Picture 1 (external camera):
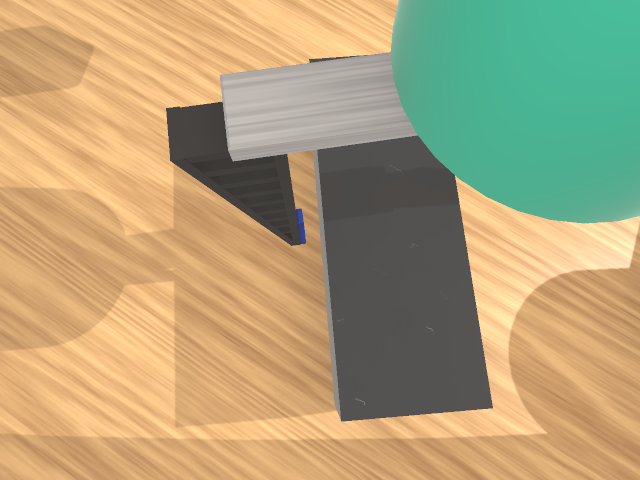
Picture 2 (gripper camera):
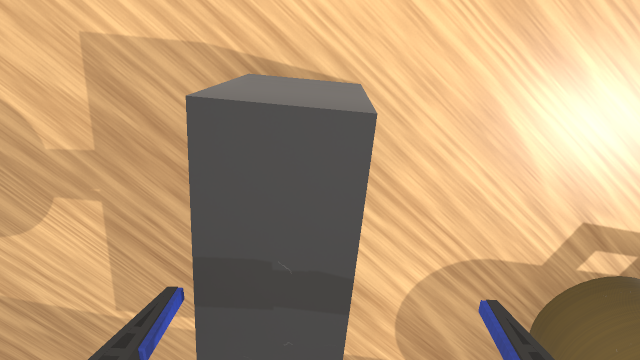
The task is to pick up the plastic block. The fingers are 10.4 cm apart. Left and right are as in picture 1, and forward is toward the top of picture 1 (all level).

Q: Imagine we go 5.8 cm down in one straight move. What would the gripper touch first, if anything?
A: Nothing
